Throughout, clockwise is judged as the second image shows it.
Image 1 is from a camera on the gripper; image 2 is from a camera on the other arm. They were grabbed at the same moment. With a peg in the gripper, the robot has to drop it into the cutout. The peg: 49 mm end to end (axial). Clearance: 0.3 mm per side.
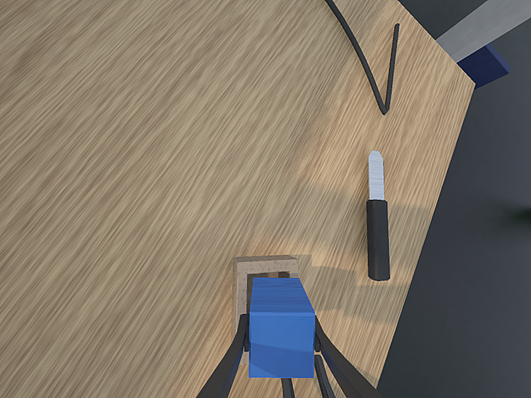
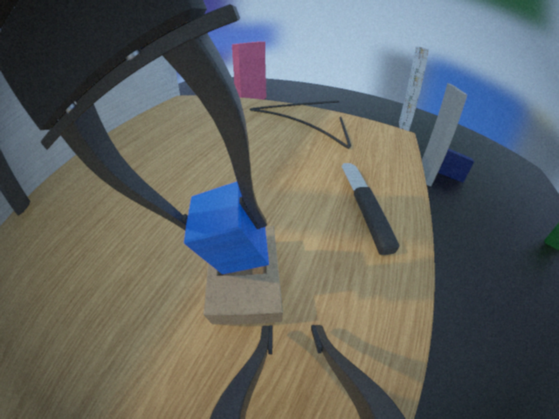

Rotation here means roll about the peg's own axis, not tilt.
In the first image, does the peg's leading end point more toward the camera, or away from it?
Away

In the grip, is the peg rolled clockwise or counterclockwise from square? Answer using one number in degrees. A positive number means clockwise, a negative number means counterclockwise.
0.0
